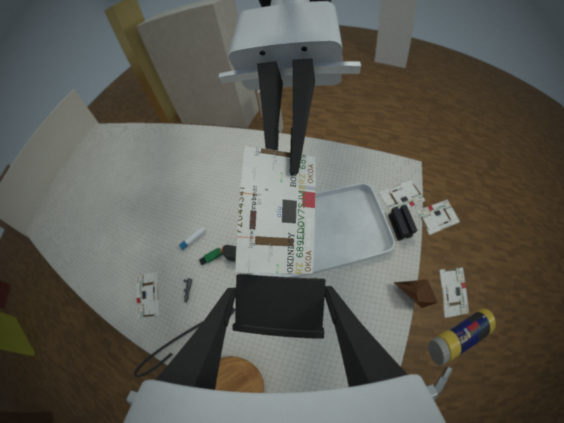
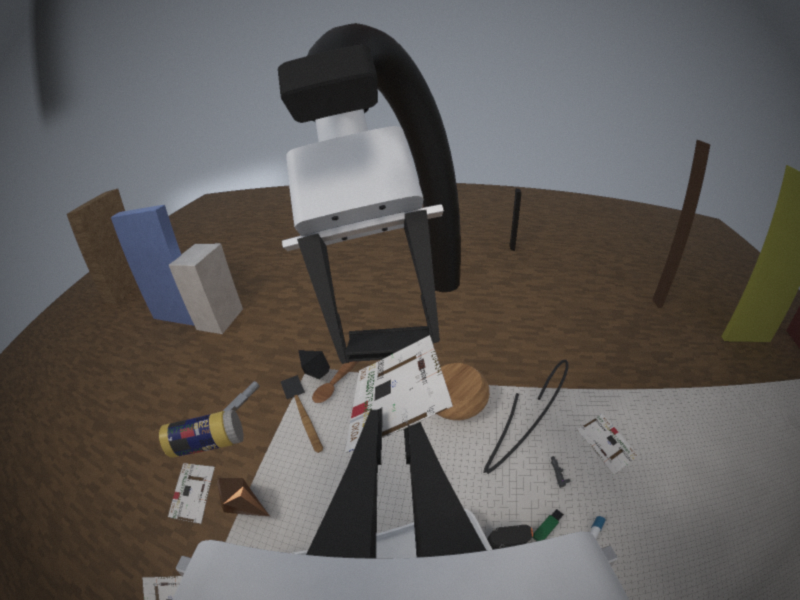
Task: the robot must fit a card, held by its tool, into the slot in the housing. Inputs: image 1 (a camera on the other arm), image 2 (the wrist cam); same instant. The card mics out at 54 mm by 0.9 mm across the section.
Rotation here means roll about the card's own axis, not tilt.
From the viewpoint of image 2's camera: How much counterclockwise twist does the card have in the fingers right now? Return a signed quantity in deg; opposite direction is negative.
28
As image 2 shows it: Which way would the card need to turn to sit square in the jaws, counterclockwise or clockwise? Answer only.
Clockwise
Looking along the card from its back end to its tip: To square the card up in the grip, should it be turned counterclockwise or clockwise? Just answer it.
Clockwise
